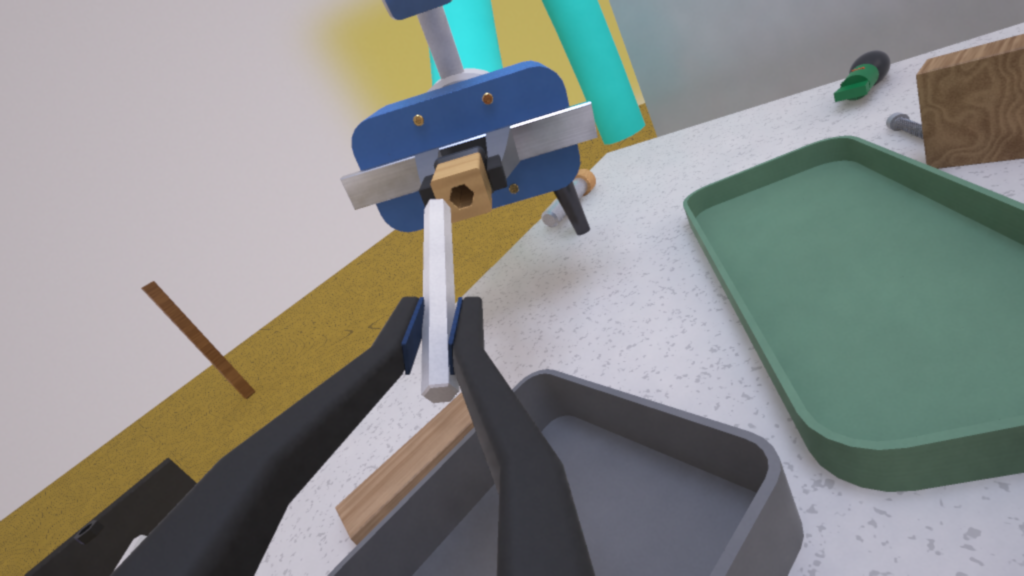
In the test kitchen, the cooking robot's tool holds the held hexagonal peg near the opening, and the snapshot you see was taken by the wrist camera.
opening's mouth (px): (461, 196)
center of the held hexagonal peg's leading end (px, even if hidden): (437, 207)
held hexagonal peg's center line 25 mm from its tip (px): (438, 253)
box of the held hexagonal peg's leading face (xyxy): [426, 199, 448, 216]
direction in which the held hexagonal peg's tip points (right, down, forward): [-0.12, -0.71, 0.69]
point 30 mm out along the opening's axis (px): (457, 226)
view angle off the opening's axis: 18°
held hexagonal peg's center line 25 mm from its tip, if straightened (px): (429, 234)
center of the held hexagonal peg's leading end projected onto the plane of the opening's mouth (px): (438, 203)

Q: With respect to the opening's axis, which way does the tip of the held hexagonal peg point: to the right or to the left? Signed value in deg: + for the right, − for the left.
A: -9

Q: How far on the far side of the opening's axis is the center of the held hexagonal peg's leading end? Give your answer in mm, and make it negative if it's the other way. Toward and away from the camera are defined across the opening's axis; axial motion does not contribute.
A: +4.6

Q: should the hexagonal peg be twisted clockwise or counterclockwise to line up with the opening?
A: counterclockwise

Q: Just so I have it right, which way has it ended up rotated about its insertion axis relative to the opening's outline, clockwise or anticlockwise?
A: Clockwise

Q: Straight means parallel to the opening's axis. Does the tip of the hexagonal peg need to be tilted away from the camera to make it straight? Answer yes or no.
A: yes
